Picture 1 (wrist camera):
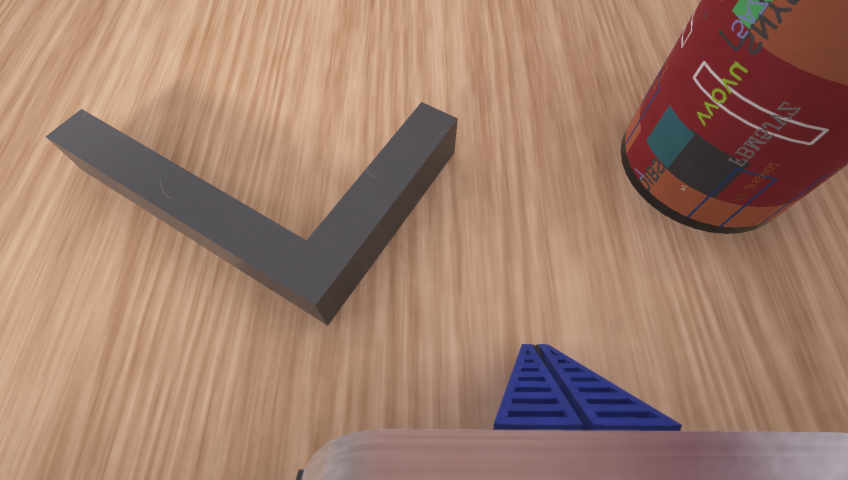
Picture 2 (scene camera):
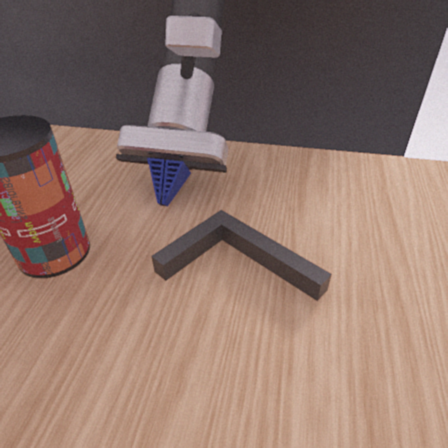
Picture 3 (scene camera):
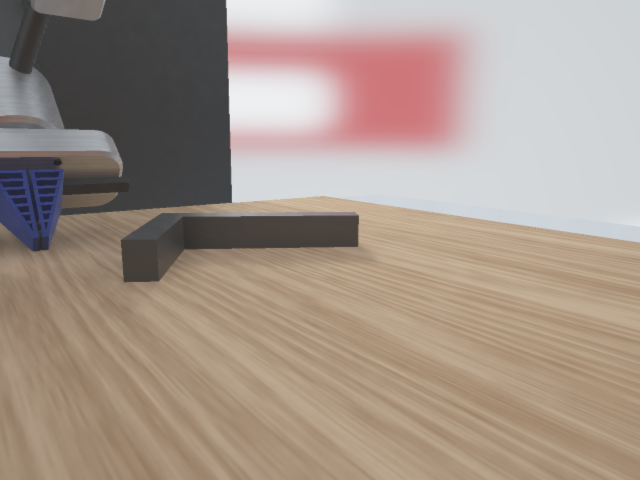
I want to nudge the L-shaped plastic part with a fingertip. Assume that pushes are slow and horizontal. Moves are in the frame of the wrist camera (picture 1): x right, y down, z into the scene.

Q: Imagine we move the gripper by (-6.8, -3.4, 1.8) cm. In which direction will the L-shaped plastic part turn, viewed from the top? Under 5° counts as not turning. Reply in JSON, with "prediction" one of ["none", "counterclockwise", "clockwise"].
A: {"prediction": "none"}
